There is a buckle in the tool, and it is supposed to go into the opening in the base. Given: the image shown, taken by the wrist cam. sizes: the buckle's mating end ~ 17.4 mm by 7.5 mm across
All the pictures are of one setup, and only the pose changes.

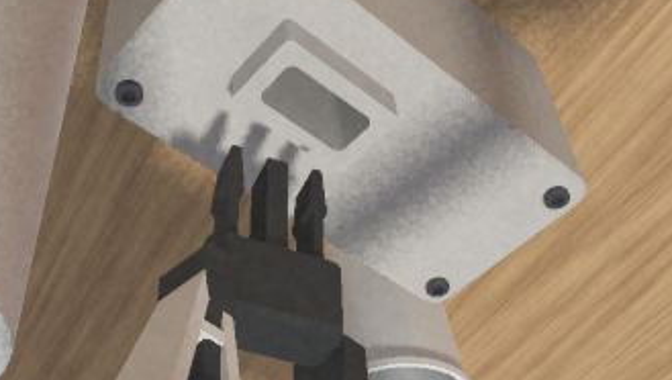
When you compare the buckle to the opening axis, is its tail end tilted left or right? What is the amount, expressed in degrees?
left, 3°
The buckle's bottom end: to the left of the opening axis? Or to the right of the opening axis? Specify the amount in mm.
left, 8.6 mm
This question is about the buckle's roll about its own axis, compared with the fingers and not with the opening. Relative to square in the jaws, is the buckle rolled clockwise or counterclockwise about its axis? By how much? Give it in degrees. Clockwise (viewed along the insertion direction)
counterclockwise, 24°
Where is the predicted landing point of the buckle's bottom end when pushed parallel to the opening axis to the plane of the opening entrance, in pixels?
(267, 134)

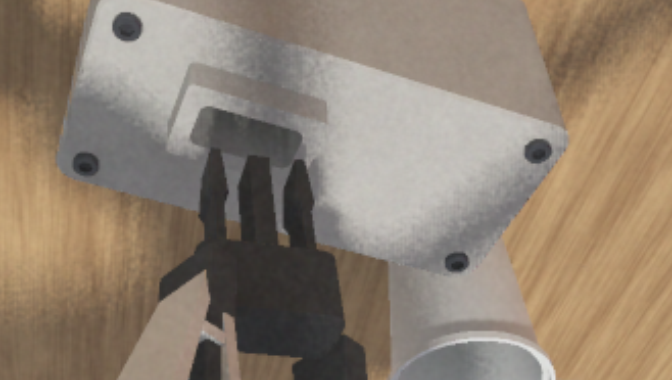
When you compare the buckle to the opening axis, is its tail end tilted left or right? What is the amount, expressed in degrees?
right, 4°
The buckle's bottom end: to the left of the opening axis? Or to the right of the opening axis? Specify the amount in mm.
right, 1.1 mm
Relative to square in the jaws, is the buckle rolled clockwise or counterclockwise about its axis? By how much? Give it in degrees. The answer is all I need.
counterclockwise, 31°
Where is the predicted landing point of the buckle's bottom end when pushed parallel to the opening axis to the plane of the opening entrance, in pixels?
(253, 125)

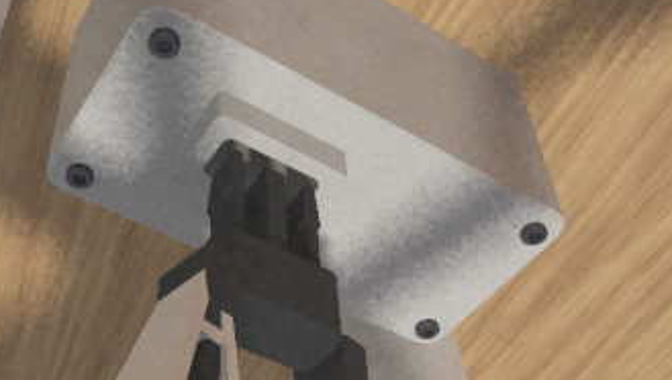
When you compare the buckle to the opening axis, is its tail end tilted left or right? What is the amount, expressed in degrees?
0°
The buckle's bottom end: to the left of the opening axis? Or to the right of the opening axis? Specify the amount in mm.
right, 0.2 mm
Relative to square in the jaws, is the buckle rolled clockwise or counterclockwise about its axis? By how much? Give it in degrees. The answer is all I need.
counterclockwise, 13°
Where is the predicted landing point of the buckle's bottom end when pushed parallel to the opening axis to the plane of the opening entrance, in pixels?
(263, 178)

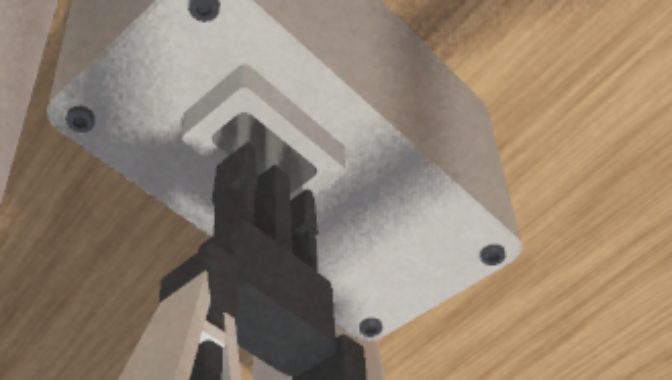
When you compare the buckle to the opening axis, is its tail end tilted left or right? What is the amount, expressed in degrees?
0°
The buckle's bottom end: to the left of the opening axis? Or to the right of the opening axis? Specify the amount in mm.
0.0 mm
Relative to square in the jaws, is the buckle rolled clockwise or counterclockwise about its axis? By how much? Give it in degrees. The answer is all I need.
0°
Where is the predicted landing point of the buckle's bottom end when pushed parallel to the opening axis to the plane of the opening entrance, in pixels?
(265, 155)

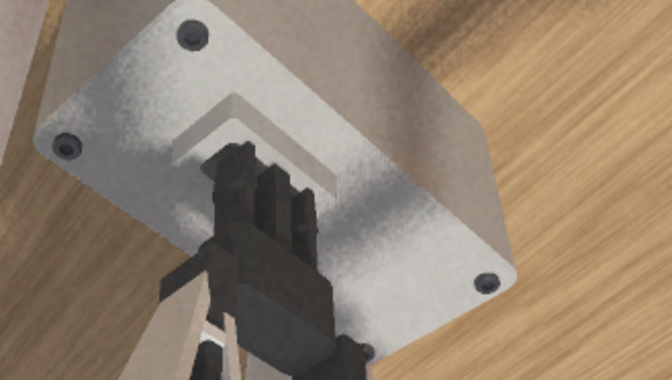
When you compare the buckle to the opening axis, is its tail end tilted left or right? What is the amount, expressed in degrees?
0°
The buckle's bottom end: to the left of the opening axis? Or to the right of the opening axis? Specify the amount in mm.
right, 1.8 mm
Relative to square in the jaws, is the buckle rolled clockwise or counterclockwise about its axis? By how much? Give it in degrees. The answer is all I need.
0°
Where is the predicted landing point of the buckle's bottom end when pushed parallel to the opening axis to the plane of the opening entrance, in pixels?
(265, 178)

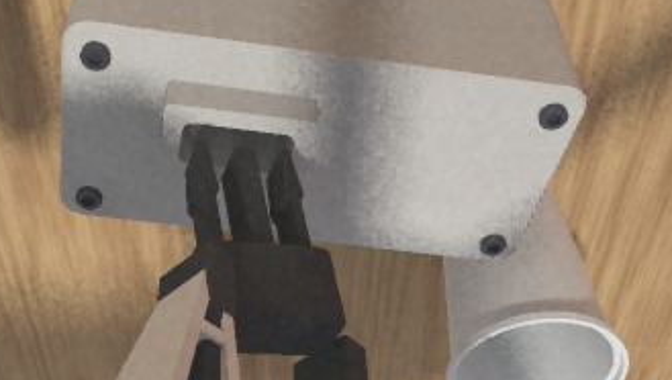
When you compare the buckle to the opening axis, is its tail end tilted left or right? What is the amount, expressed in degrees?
right, 9°
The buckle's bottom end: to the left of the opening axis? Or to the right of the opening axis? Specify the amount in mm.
right, 0.3 mm
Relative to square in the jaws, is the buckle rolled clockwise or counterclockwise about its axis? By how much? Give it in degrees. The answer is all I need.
counterclockwise, 28°
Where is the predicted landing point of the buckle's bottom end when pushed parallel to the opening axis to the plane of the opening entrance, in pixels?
(237, 137)

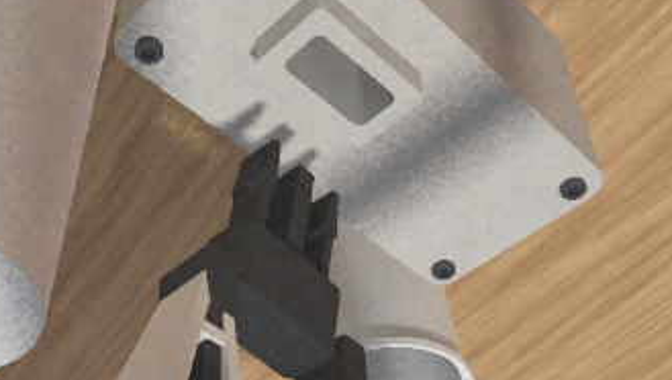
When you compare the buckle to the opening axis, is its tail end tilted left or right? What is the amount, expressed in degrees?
left, 8°
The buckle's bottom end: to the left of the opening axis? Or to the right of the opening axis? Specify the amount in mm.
left, 8.7 mm
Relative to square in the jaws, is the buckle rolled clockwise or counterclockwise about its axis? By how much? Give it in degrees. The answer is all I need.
0°
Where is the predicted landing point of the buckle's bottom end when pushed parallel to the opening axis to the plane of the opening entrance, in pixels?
(290, 135)

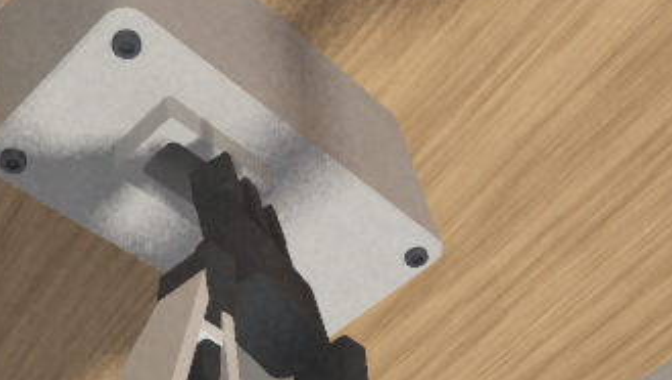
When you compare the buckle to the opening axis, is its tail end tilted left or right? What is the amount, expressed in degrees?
right, 4°
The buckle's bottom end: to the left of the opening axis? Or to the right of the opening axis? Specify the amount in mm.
right, 6.0 mm
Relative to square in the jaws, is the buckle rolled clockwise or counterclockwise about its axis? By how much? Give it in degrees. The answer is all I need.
clockwise, 13°
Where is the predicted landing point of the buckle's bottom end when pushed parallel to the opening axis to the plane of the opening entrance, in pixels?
(226, 155)
